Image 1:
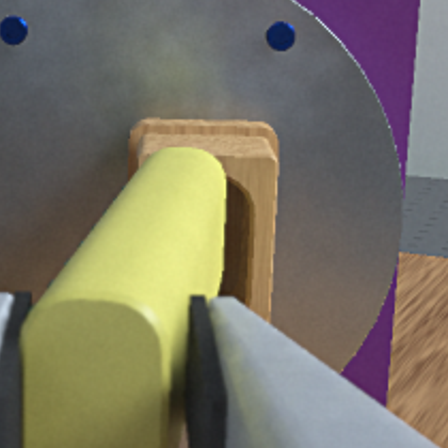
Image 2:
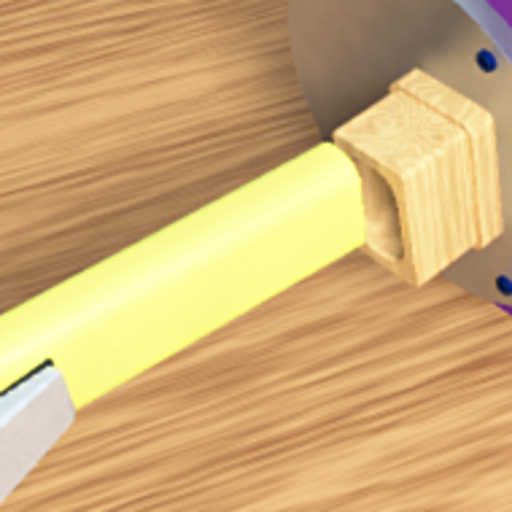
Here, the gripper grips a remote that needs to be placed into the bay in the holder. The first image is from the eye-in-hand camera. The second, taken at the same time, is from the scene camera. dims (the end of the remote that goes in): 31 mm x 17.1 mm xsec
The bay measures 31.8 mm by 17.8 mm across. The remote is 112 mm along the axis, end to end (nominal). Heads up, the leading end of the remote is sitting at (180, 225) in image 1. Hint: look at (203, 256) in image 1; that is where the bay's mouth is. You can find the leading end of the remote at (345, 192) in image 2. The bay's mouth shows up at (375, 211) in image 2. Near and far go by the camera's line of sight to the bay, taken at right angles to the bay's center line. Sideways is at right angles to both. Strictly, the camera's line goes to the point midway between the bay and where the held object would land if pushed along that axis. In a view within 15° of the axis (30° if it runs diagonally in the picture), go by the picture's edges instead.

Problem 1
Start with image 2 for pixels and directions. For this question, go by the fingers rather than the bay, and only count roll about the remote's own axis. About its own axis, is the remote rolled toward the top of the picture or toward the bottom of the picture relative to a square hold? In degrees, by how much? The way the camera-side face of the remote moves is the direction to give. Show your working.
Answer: Across its tip, its midline runs from (328, 177) to (363, 207)
Square in the fingers, that would run from (328, 177) to (363, 207)
So it's rolled about 0°
=> 0°
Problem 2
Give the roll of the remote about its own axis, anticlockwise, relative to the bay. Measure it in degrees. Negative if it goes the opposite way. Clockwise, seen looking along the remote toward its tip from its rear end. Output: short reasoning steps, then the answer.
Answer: Across its tip, its midline runs from (328, 177) to (363, 207)
Matched to the bay, that would run from (328, 177) to (363, 207)
So it's rolled about 0°
=> 0
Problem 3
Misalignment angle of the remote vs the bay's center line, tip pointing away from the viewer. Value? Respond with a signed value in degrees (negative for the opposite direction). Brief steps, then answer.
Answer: If it were straight, the remote would be seen about 65° from end-on
It's seen about 68° from end-on
Its rear end leans 68 - 65 = 3° away from the viewer, so its tip points toward the viewer
=> -3
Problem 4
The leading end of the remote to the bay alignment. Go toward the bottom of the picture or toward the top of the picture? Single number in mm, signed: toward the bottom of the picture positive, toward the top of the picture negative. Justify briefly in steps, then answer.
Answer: Tip at (345, 192), bay at (375, 211)
Gap along the axis ≈ 4.9 mm
Pushed straight in, it lands at (359, 182)
Its miss has a component of 32.5 px toward the top of the picture
Scale that way ≈ 3.79 px/mm
Offset = 32.5 / 3.79 = 8.6 mm
=> 8.6
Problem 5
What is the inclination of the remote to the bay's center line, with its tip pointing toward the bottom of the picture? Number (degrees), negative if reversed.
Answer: 5
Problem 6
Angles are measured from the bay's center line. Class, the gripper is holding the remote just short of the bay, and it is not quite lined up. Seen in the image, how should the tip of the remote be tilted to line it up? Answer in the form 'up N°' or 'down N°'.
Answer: up 5°
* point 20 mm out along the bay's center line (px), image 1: (207, 284)
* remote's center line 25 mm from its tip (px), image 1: (168, 254)
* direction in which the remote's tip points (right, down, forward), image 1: [0.14, -0.25, 0.96]
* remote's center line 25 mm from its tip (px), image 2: (265, 237)
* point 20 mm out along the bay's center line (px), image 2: (318, 252)
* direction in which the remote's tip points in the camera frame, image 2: [0.74, -0.42, 0.52]
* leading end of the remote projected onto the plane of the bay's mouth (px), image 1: (180, 220)
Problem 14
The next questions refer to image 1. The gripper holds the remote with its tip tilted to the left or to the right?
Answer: The tip is tilted to the right.
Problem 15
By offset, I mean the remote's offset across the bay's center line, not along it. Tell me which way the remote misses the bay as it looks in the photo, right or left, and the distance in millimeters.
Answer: Left, 4.8 millimeters
